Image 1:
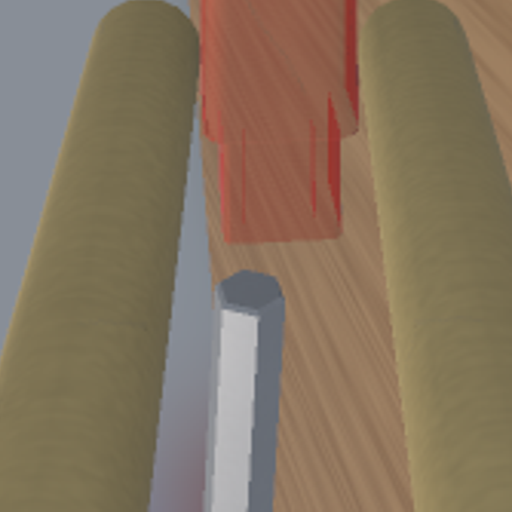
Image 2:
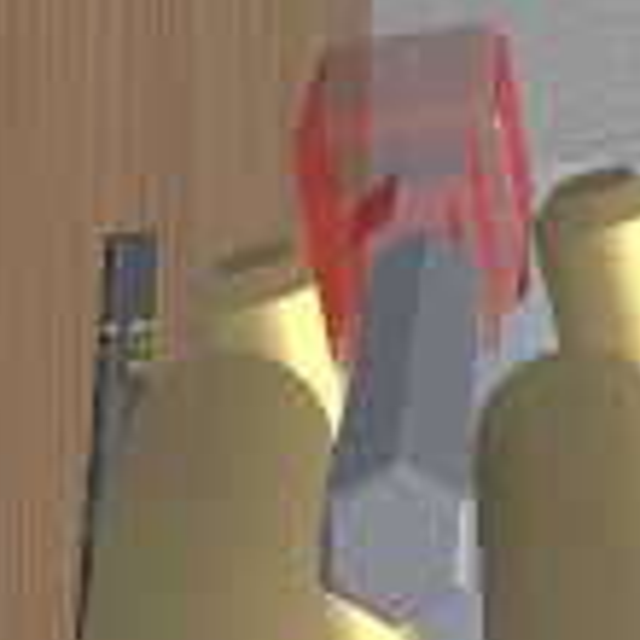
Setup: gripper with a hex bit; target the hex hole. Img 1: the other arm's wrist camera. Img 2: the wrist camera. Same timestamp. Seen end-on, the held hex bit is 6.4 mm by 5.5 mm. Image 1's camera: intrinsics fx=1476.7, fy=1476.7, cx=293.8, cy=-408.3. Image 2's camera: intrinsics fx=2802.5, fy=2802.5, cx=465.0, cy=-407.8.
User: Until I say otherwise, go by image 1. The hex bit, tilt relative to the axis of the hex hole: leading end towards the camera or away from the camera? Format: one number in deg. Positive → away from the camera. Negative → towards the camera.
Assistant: -9.5
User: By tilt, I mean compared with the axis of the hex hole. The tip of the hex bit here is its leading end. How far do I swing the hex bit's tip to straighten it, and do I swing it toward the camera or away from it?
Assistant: 9.5°, away from the camera
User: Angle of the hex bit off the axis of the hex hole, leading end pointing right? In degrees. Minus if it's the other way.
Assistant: +3.6
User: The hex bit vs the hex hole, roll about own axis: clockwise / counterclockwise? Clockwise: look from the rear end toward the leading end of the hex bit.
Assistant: Clockwise
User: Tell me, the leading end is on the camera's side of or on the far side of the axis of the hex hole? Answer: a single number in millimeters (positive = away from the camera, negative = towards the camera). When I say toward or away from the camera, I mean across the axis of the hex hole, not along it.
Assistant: +2.2
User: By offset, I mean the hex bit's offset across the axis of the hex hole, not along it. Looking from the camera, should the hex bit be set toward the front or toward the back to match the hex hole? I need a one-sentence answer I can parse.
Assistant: It should be set toward the front.
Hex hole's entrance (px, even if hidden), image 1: (278, 213)
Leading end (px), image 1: (250, 289)
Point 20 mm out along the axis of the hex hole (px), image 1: (281, 445)
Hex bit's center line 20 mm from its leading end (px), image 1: (239, 489)
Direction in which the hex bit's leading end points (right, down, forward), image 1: [0.06, -0.98, -0.19]
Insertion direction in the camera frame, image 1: [-0.01, -1.00, -0.03]
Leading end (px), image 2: (428, 283)
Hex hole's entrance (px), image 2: (401, 275)
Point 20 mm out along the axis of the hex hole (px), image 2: (375, 433)
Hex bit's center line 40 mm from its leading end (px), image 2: (399, 507)
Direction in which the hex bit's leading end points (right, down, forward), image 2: [0.02, 0.03, 1.00]
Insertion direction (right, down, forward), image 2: [0.04, -0.15, 0.99]
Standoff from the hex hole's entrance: 7.5 mm
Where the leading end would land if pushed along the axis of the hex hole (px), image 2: (436, 230)
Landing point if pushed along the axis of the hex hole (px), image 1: (249, 202)
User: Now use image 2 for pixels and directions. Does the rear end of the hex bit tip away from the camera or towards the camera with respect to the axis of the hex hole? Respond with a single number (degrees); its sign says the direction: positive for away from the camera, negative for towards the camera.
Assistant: -10.2
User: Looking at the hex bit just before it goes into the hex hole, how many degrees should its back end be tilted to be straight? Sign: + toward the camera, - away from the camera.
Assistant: -10.2°
